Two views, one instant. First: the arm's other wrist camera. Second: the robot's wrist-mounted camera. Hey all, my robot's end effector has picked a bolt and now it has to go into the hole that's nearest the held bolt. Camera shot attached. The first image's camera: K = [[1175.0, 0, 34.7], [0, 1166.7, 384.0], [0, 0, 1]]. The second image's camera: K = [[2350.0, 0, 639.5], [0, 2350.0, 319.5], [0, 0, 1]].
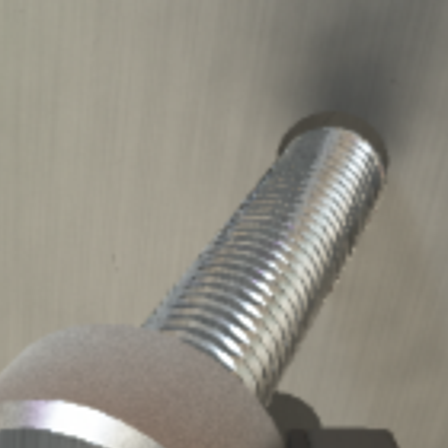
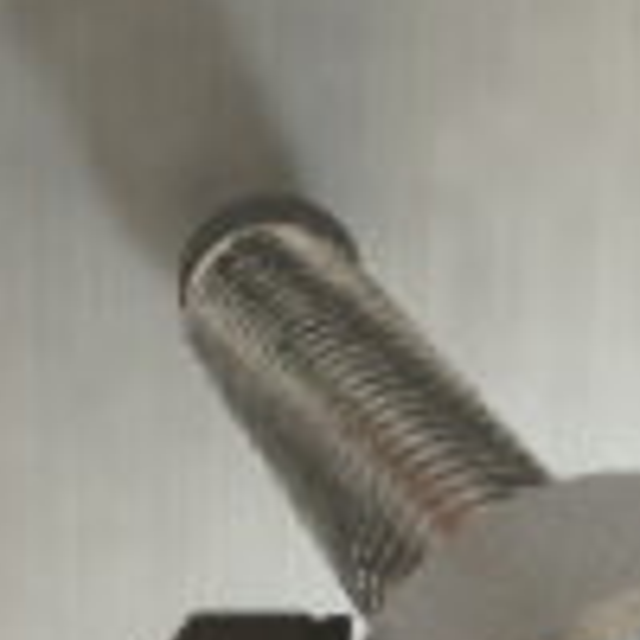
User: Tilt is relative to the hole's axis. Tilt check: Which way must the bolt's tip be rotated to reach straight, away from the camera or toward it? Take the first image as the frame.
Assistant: The tip must be rotated 3° toward the camera.
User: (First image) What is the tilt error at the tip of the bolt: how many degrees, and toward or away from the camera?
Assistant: 3° away from the camera
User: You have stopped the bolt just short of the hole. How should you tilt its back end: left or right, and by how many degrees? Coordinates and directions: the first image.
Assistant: Right, 8°
